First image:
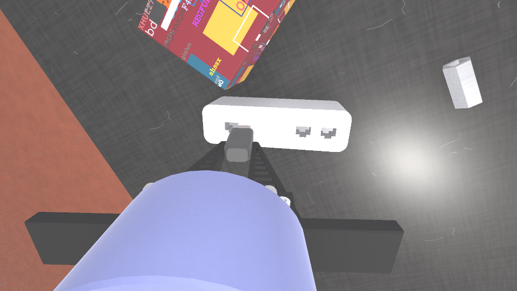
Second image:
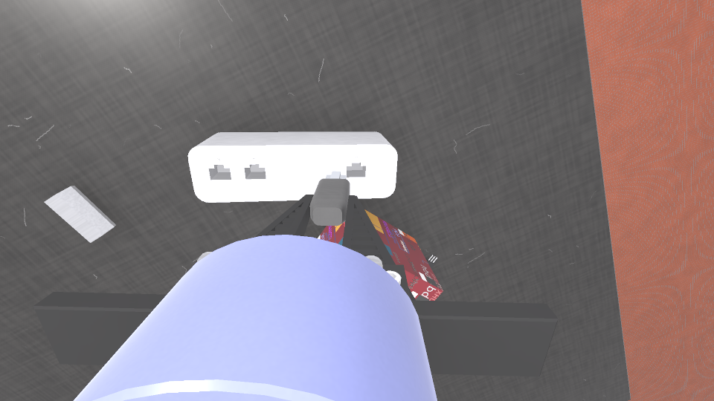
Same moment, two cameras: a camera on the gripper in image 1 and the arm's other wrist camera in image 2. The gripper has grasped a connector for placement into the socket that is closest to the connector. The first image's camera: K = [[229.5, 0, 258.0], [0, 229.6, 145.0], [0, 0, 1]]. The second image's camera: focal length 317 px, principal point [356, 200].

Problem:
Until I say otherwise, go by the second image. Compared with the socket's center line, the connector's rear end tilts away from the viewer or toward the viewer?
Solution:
Toward

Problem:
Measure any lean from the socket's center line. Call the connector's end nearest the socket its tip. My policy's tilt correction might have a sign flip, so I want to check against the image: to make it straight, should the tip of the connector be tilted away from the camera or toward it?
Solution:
The tip should be tilted toward the camera.

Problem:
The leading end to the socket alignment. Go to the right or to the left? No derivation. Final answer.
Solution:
Right

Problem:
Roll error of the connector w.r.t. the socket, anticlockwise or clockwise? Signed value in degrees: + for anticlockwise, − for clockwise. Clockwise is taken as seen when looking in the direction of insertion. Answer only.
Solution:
0

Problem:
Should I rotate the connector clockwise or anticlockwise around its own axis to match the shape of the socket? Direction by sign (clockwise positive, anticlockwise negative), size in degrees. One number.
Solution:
0
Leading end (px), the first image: [243, 129]
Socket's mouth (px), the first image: [231, 126]
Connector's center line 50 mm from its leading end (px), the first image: [237, 153]
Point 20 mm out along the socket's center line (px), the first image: [225, 133]
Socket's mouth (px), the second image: [356, 171]
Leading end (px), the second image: [336, 180]
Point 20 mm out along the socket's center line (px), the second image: [359, 182]
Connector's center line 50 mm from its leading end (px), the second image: [327, 214]
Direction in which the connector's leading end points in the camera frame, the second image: [0.02, -0.38, 0.93]
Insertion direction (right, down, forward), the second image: [-0.11, -0.38, 0.92]
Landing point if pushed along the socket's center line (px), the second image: [335, 174]
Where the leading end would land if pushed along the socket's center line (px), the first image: [246, 125]
